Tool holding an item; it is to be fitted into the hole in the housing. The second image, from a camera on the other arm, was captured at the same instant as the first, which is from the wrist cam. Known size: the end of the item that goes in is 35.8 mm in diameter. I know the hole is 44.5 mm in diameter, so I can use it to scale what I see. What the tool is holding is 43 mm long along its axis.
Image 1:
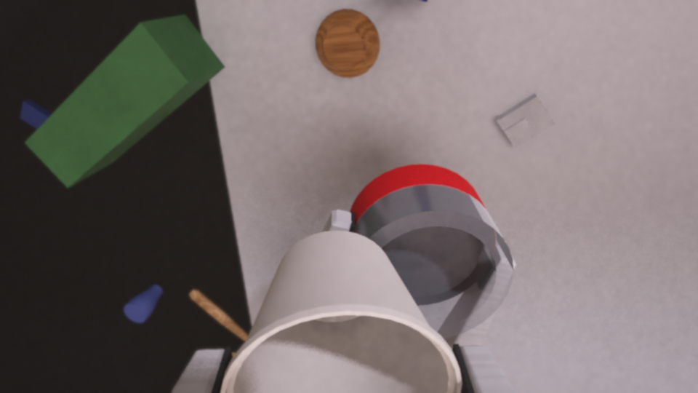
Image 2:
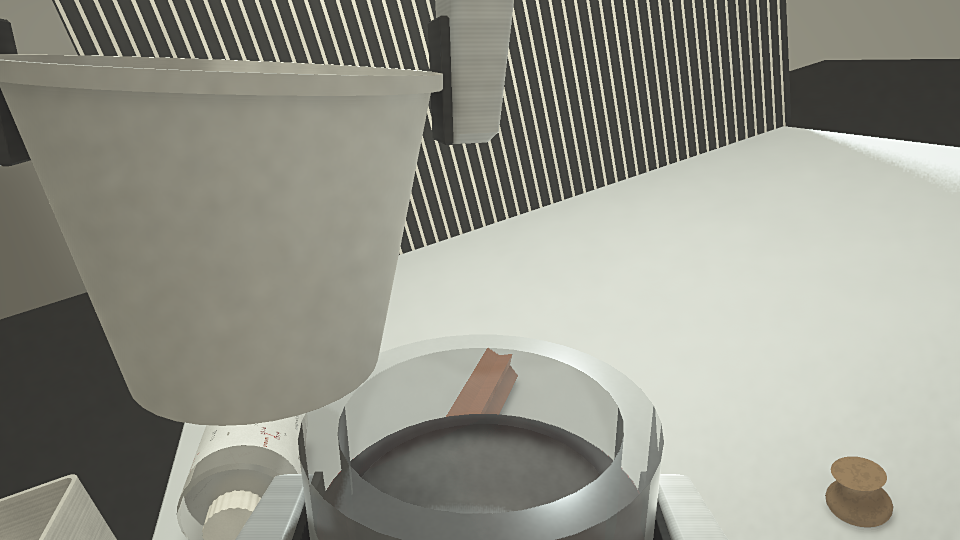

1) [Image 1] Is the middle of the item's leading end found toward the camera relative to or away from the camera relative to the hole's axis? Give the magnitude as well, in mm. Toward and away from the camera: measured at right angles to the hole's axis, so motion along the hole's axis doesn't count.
toward, 14.1 mm

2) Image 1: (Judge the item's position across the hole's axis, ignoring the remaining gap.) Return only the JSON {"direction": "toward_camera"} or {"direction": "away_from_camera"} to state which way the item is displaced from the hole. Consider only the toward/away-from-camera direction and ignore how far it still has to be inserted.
{"direction": "toward_camera"}

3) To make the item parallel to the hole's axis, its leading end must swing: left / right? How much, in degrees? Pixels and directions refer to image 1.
right, 3 degrees
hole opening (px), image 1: (430, 281)
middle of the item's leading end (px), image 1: (334, 279)
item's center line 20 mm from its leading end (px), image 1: (338, 326)
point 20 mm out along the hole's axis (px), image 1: (442, 324)
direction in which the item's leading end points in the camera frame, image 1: [-0.08, -0.47, 0.88]
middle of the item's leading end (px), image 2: (260, 359)
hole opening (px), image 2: (480, 412)
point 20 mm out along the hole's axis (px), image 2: (479, 296)
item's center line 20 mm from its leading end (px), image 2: (250, 234)
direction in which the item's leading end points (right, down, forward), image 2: [-0.05, 0.94, 0.32]
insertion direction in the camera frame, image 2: [0.01, 0.94, 0.34]
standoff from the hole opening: 9.6 mm
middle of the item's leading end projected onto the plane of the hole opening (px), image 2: (268, 412)
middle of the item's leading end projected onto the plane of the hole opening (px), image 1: (334, 260)

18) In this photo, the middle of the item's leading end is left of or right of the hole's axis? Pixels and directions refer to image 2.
left
